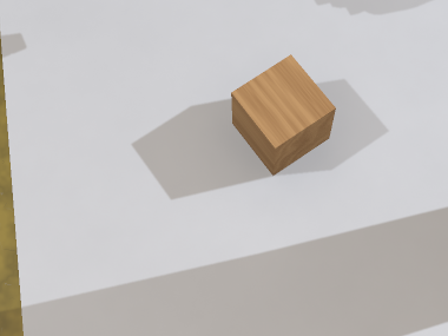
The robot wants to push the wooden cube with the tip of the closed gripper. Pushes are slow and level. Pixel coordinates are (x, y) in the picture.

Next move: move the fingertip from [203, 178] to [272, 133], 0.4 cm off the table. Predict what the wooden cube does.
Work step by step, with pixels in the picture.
In the picture, it goes mostly right.
The center of mass is at [281, 116]. Projected to the push's height, it's at [280, 128].
The push's line passes through the center of mass.
Pushing right, through the center of mass, slides it with almost no turn.
Answer: It slides along with almost no turn.
